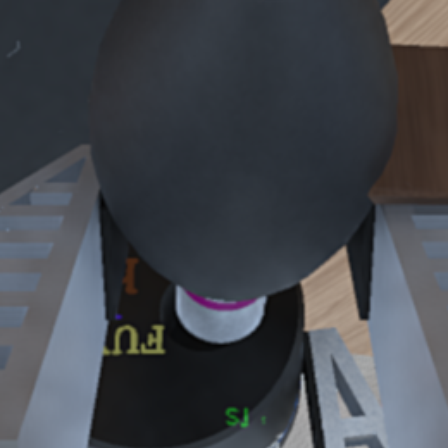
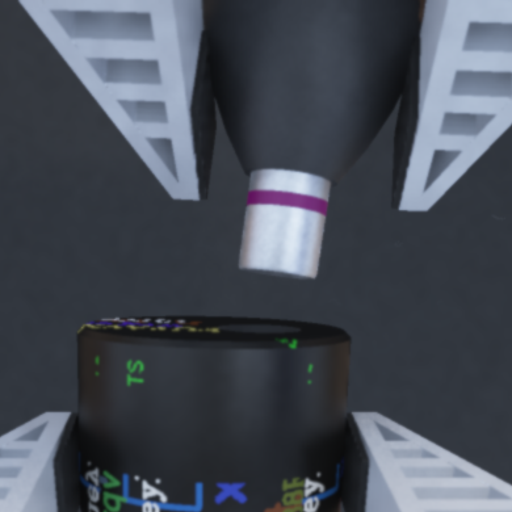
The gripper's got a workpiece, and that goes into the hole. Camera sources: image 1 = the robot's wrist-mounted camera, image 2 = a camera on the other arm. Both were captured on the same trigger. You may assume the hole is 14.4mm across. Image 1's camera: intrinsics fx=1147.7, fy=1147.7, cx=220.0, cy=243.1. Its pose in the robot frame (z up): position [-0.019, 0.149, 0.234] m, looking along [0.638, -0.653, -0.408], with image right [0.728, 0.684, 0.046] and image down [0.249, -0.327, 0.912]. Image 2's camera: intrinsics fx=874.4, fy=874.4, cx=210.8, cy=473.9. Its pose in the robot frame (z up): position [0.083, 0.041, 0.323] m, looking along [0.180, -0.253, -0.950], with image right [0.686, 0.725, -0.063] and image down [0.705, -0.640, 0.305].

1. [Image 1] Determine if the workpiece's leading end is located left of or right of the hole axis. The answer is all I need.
right

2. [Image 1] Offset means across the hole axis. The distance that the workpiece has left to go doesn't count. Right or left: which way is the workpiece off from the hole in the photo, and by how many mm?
Right, 2 mm

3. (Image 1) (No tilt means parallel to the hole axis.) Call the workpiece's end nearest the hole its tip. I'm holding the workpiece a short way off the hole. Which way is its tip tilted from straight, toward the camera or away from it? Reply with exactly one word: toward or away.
toward

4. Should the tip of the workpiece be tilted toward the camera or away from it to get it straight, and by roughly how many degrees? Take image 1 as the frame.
Away from the camera, 5°

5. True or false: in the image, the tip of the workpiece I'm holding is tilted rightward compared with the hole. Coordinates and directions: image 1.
False

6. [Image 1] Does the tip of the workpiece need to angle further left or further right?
Further right

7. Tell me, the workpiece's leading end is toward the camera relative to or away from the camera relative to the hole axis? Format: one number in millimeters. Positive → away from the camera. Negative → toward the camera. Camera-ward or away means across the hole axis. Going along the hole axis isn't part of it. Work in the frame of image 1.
-4

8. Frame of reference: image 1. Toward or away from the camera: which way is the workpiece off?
Toward the camera

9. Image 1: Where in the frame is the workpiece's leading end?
[219, 305]

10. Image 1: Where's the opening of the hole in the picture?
[204, 309]

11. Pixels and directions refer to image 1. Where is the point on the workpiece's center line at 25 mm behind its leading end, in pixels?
[230, 211]

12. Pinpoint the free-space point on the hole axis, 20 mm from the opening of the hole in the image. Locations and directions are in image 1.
[196, 253]

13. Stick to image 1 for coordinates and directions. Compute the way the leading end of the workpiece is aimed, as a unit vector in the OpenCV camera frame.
[-0.06, 0.54, 0.84]

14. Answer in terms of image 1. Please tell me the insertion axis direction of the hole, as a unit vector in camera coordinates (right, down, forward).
[0.04, 0.45, 0.89]

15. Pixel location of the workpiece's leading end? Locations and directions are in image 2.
[276, 273]

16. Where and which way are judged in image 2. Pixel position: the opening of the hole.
[259, 328]

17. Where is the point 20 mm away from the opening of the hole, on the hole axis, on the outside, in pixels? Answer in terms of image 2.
[263, 208]

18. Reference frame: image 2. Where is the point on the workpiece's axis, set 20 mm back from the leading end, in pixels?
[294, 149]

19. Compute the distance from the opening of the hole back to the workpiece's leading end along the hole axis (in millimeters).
9 mm

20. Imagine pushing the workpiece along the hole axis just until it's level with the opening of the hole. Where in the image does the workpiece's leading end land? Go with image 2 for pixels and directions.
[274, 330]

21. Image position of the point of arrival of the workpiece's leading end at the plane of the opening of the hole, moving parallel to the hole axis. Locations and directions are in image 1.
[222, 329]

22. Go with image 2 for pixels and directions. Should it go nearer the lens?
No
